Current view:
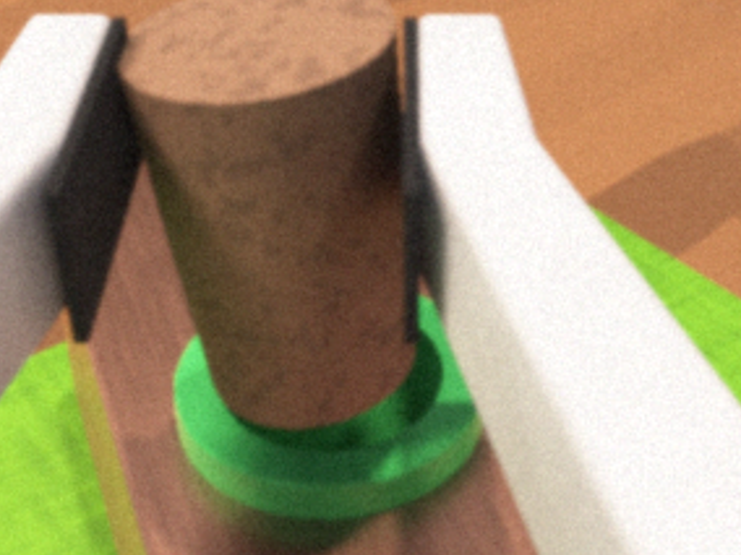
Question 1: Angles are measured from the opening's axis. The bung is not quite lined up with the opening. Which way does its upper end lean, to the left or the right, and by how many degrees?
To the left, 6°
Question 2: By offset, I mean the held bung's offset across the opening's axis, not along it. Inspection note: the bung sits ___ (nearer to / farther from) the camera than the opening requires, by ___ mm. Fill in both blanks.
Nearer to, 3.9 mm
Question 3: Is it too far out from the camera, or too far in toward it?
Too far in toward the camera, 3.9 mm.
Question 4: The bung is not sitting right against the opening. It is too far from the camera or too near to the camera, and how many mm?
Too near to the camera, by 3.9 mm.
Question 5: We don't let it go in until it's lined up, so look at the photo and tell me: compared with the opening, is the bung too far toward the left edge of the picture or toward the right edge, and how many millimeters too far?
Toward the left edge, 2.2 mm
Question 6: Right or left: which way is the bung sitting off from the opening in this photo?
left
